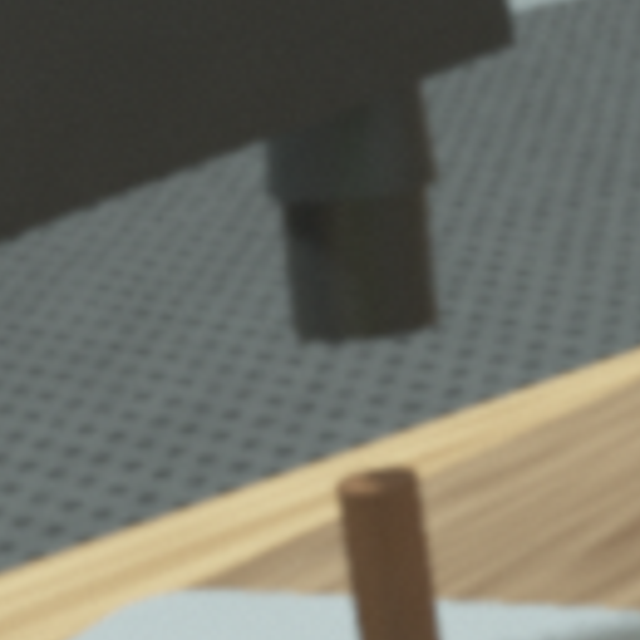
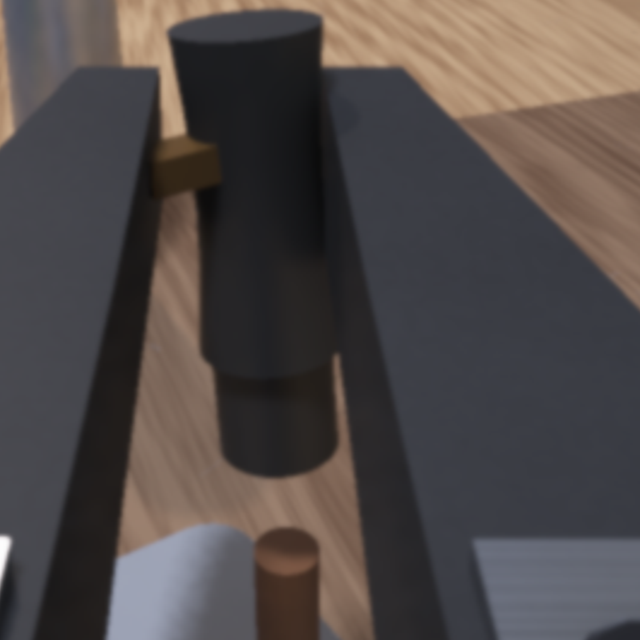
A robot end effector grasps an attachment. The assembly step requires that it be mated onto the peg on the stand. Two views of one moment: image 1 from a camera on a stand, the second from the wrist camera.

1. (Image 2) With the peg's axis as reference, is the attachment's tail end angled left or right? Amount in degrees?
3.2° left

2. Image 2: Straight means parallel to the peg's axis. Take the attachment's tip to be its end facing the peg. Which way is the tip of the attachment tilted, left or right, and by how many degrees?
Right, 3.2 degrees

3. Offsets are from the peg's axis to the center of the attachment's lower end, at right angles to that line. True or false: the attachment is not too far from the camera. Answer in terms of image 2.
False

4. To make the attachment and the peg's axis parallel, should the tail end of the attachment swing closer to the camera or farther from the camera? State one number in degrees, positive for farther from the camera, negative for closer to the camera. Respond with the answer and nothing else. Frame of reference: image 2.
-4.5
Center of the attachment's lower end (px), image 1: (366, 330)
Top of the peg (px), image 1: (376, 479)
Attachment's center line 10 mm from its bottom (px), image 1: (353, 201)
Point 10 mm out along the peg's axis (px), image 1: (359, 355)
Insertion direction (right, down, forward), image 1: [0.13, 0.95, 0.28]
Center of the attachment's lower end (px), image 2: (279, 445)
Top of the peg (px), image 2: (286, 550)
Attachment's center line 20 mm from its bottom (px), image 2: (263, 252)
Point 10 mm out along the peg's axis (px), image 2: (285, 466)
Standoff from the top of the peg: 12 mm
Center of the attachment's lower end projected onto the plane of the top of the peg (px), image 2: (281, 541)
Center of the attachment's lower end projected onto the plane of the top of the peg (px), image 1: (386, 474)
